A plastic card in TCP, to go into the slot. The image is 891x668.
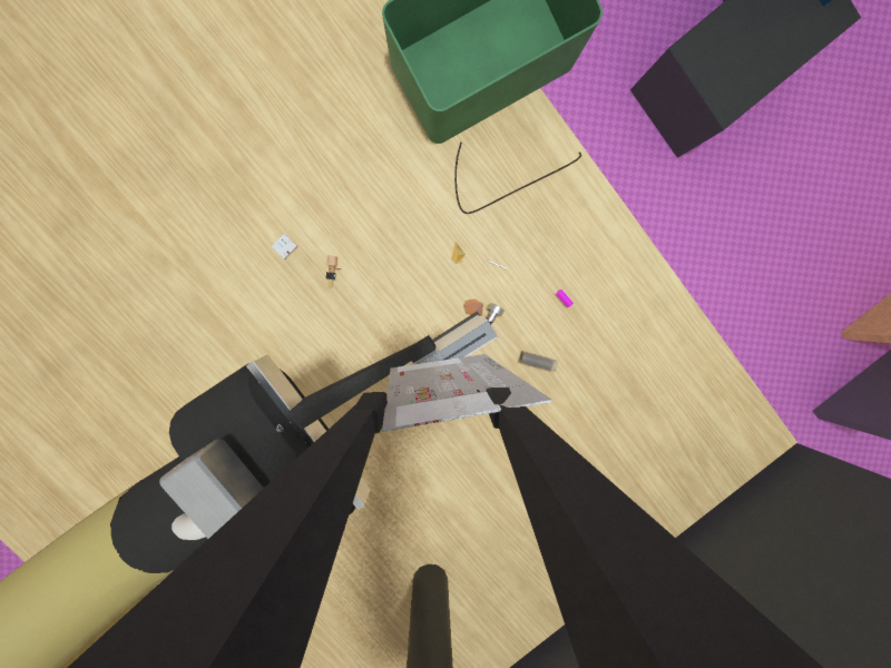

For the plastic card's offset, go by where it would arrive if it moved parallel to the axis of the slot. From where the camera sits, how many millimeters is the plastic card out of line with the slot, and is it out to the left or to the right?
4.7 mm, to the left

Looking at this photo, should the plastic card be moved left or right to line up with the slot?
It should be moved right.

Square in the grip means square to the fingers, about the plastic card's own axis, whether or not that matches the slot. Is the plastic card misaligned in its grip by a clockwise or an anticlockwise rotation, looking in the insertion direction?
Anticlockwise

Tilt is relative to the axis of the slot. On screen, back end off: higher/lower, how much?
Higher, 2°

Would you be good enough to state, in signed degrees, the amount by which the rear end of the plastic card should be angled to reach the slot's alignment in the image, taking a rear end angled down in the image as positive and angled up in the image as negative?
+2°

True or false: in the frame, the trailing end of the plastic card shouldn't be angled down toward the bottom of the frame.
False

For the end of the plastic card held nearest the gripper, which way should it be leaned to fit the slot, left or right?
left

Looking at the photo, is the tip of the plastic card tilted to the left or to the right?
To the left.

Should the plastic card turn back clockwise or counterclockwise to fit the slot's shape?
counterclockwise
